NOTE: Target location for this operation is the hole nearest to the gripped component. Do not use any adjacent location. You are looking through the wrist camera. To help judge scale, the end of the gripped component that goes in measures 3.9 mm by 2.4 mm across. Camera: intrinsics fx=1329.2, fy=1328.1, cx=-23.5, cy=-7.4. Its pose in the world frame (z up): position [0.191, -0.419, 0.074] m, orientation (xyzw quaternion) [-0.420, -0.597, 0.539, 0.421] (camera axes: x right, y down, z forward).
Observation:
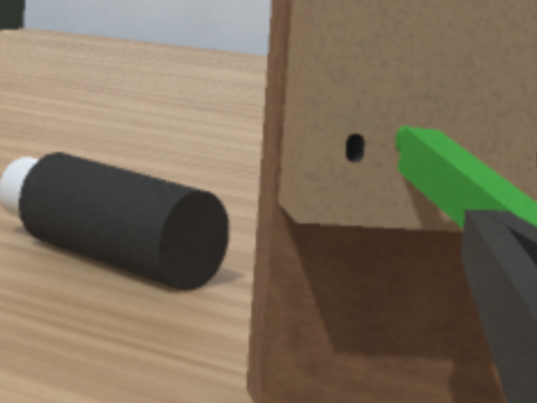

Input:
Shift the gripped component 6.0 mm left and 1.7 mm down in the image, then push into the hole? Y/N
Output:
No. Swing the gripped component's tail end 3 degrees left and 7 degrees up in the image, pivoting on its tip. Twist it 3 degrees counterclockwise, as seen from its tail end. Then make that move, and guide it straight in.
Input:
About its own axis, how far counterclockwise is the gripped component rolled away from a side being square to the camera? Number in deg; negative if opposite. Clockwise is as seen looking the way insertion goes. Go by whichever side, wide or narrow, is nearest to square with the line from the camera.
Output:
33
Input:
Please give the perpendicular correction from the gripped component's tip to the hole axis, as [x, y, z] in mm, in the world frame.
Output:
[1.6, -5.7, -2.0]
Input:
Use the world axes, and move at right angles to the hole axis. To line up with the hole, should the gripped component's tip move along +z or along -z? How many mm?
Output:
-z, 2.0 mm
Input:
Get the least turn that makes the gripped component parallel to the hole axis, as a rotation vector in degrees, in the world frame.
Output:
[2, -6, -4]
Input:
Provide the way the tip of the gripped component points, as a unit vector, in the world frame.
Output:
[-0.94, -0.33, 0.12]
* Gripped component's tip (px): (403, 138)
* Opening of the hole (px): (355, 148)
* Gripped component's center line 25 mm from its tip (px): (478, 199)
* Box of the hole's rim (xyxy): [345, 133, 365, 162]
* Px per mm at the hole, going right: 7.2
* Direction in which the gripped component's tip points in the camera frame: [-0.04, -0.18, 0.98]
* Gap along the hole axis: 2.2 mm
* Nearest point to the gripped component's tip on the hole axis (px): (359, 151)
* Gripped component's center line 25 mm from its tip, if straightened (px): (467, 175)
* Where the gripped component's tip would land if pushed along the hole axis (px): (399, 135)
